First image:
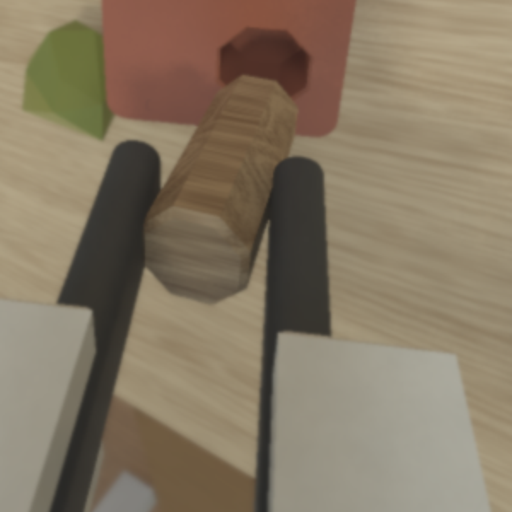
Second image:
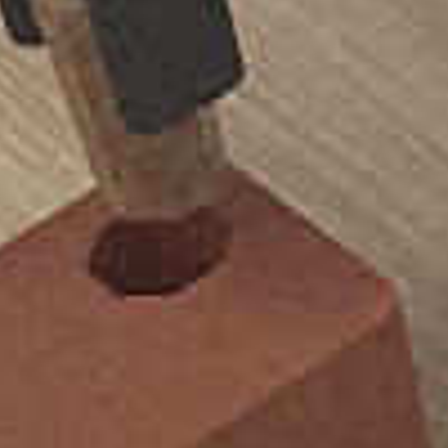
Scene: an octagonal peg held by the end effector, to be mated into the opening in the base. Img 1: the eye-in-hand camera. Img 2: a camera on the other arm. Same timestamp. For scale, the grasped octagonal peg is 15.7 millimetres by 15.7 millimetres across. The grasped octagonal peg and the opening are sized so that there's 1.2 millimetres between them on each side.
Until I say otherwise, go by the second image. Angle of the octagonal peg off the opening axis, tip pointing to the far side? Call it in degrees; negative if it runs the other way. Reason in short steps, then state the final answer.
If it were straight, the octagonal peg would be seen about 52° from end-on
It's seen about 41° from end-on
Its back end leans 52 - 41 = 11° to the near side, so its tip points to the far side
So: 11
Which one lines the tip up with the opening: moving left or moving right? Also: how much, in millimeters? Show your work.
Tip at (164, 176), opening at (158, 244)
Gap along the axis ≈ 9.9 mm
Pushed straight in, it lands at (181, 233)
Its miss has a component of 24.7 px right
Scale that way ≈ 7.74 px/mm
Offset = 24.7 / 7.74 = 3.2 mm
So: left, 3.2 mm
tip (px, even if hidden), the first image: (256, 111)
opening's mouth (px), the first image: (263, 69)
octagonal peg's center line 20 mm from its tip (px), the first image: (230, 171)
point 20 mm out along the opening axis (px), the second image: (122, 125)
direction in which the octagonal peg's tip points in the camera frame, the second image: [0.23, 0.60, 0.77]
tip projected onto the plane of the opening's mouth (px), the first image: (259, 82)
